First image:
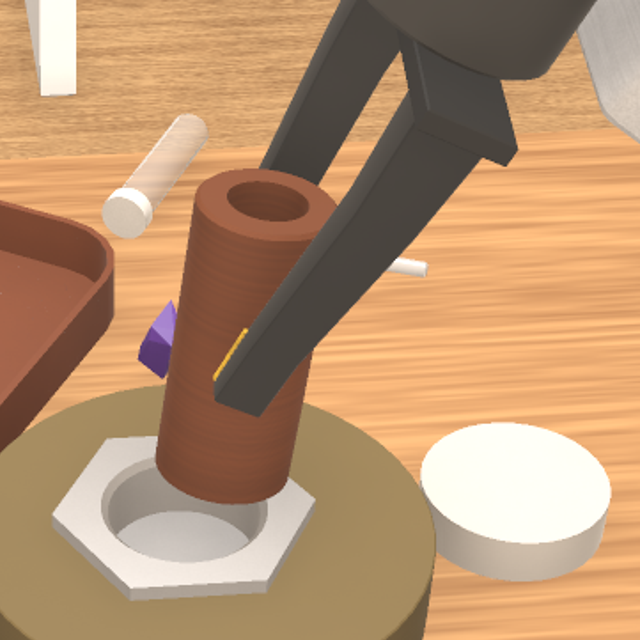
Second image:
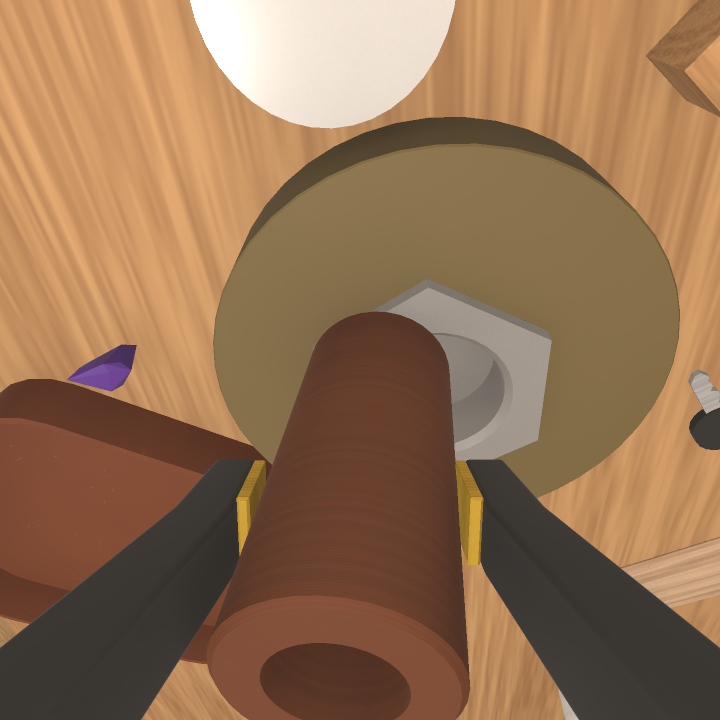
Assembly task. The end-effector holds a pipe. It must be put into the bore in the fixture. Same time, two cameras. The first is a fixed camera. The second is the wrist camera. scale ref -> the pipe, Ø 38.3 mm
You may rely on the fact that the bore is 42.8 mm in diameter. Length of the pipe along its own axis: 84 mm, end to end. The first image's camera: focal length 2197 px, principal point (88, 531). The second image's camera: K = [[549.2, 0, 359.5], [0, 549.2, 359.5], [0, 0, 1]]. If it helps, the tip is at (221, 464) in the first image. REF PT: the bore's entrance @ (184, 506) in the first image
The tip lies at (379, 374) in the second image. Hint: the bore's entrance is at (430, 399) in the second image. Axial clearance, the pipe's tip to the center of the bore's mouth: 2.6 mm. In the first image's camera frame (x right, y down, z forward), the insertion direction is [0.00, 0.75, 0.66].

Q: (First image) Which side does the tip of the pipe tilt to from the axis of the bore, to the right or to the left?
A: left

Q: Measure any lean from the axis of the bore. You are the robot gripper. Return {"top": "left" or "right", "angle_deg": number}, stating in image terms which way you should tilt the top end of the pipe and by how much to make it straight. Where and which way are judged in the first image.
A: {"top": "left", "angle_deg": 6}

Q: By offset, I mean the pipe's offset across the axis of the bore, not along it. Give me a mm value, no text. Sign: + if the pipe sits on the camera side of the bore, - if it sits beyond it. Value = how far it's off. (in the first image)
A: -16.0

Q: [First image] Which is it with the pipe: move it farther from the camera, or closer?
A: Move it closer to the camera, 16.0 mm.

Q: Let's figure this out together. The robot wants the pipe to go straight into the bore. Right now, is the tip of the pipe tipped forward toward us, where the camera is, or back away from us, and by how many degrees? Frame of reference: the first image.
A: Forward toward us, 5 degrees.

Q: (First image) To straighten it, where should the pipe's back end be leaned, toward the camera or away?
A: It should be leaned toward the camera.

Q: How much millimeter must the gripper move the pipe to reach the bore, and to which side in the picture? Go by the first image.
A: 10.0 mm to the left

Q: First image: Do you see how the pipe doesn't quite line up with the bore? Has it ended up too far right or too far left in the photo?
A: It's ended up too far right.
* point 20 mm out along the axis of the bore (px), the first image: (186, 451)
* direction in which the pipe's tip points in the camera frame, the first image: [-0.11, 0.80, 0.59]
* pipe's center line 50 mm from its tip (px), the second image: (359, 510)
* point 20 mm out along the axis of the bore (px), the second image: (436, 450)
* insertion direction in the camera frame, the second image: [0.03, -0.60, 0.80]
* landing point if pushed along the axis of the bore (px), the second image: (378, 368)
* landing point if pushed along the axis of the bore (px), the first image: (221, 472)

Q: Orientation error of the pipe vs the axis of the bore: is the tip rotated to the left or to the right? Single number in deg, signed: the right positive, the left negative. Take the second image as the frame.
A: 4

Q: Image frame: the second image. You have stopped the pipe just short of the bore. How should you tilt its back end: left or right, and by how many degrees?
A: Right, 4°
